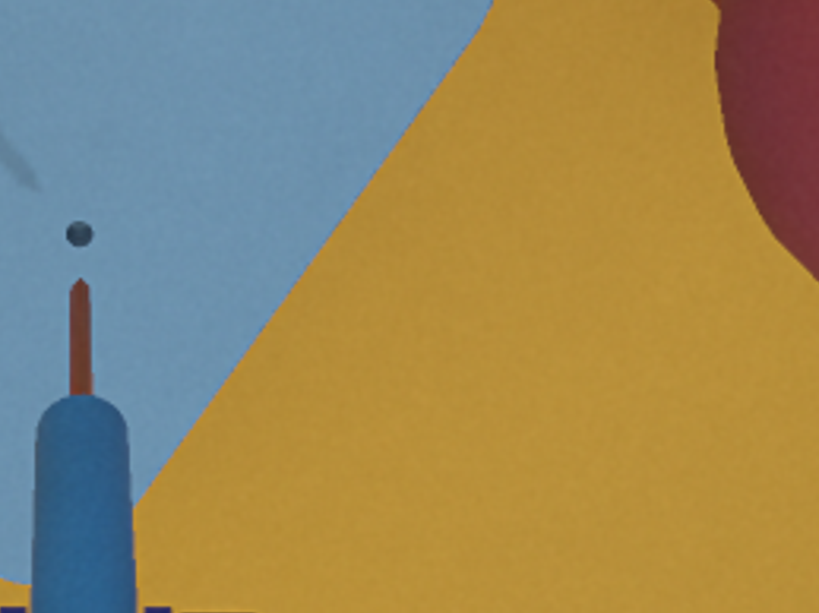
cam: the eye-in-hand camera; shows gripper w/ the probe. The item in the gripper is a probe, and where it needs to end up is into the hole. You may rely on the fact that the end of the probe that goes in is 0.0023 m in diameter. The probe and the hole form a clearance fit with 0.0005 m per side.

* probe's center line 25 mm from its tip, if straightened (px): x=80, y=373
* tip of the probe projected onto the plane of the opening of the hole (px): x=80, y=241
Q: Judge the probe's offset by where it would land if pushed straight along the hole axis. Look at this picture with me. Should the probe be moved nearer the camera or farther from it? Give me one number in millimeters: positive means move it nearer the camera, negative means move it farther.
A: +0.8 mm
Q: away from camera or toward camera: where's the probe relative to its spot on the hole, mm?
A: away from camera, 0.8 mm
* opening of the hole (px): x=79, y=234
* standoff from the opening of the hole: 11.6 mm
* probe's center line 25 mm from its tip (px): x=81, y=375
